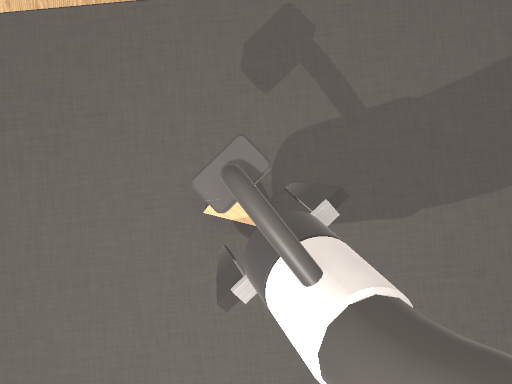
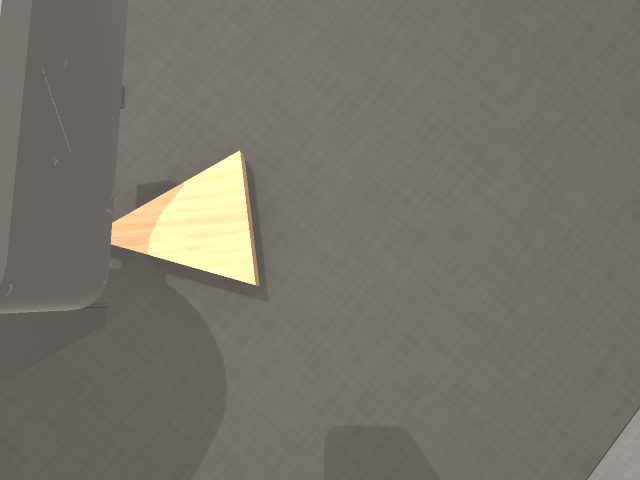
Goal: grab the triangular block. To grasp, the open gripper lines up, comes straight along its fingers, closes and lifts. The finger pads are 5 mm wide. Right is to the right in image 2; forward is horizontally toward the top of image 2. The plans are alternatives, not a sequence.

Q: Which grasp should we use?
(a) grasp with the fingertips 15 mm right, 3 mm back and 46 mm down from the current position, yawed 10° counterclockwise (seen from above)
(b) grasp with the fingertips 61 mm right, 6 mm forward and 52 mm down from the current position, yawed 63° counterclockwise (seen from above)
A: (a)

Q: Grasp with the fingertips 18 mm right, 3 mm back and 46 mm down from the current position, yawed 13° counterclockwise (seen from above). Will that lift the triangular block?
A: Yes

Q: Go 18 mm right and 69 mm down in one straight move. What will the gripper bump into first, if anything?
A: The table

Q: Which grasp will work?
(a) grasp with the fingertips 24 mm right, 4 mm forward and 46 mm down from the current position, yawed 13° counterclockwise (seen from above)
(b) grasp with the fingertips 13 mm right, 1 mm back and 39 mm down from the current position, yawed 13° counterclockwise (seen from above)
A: (a)

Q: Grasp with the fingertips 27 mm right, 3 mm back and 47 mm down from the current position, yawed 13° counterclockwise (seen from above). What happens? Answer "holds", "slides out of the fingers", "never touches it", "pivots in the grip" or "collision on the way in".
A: holds
